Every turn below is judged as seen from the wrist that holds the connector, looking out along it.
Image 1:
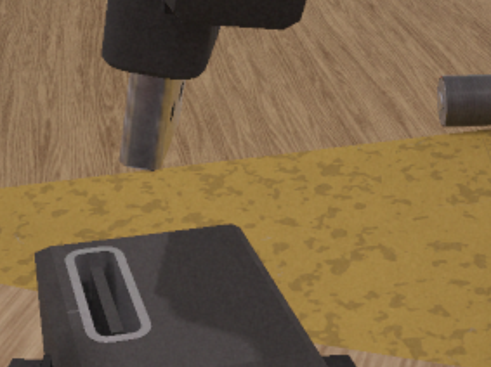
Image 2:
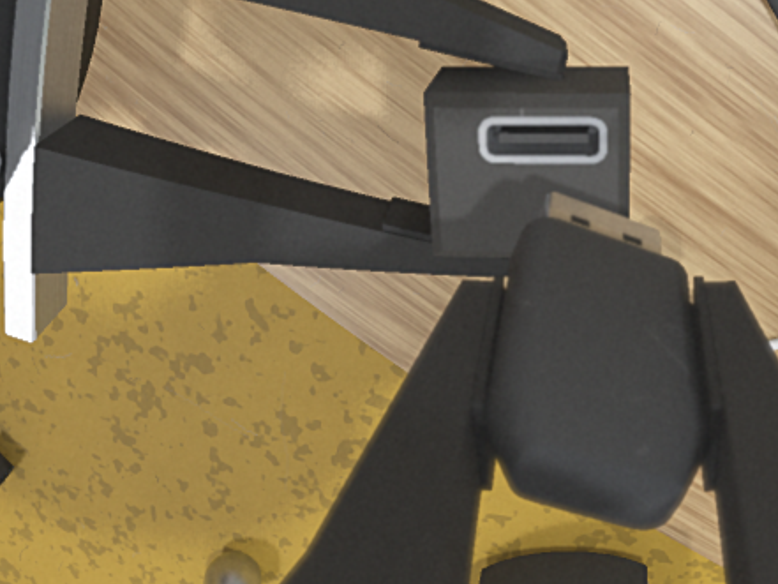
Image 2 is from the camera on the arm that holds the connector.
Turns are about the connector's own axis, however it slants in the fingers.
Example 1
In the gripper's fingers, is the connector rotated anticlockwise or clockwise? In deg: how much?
22 deg clockwise
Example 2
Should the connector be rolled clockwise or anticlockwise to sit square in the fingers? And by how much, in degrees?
22 deg anticlockwise
